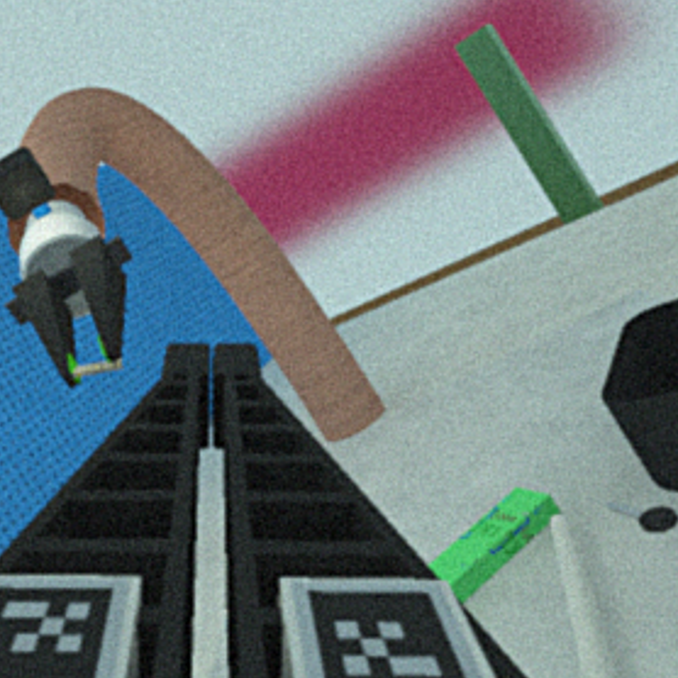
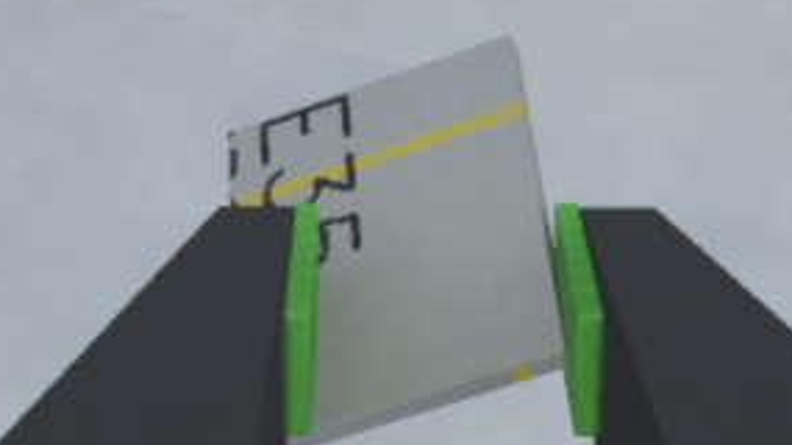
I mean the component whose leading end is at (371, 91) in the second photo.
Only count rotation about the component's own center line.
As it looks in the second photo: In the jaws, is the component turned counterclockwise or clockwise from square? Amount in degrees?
22 degrees counterclockwise
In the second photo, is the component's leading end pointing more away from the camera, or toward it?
Away
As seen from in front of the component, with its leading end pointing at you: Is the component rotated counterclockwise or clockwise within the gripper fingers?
Clockwise
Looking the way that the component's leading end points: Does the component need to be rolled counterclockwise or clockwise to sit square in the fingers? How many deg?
22 degrees clockwise
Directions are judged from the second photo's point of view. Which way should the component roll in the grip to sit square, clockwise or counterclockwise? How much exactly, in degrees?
22 degrees clockwise
